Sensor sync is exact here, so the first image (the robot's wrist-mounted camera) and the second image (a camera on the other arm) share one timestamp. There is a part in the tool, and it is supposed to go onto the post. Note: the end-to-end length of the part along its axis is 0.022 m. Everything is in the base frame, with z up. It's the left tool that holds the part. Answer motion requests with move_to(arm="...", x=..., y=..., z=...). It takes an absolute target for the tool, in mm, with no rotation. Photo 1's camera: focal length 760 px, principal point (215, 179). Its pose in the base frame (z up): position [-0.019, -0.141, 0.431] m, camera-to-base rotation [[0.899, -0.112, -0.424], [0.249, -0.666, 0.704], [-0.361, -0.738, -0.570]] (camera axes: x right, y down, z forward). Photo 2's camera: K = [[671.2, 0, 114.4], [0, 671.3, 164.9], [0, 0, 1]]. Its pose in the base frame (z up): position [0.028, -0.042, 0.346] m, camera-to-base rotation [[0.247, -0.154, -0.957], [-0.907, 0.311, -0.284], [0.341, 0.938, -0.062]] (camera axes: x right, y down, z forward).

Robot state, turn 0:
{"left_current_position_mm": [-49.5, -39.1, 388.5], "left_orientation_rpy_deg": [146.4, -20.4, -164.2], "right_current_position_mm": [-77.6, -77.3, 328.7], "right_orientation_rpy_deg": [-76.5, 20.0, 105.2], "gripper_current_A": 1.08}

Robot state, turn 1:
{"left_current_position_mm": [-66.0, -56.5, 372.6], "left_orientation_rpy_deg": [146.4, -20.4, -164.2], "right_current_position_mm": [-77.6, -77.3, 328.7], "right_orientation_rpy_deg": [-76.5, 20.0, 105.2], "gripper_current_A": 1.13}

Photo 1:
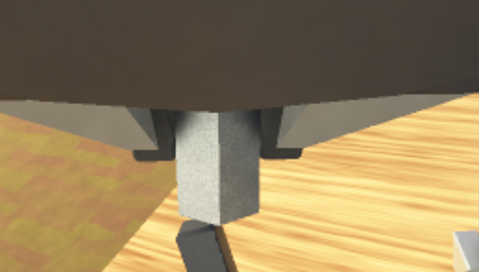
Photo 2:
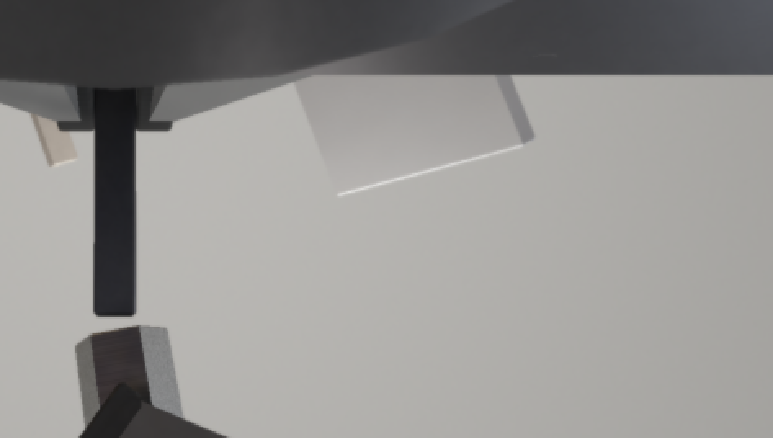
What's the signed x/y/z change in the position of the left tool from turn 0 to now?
[-16.5, -17.4, -15.9]
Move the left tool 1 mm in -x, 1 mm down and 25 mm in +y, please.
move_to(arm="left", x=-67.0, y=-31.5, z=371.6)
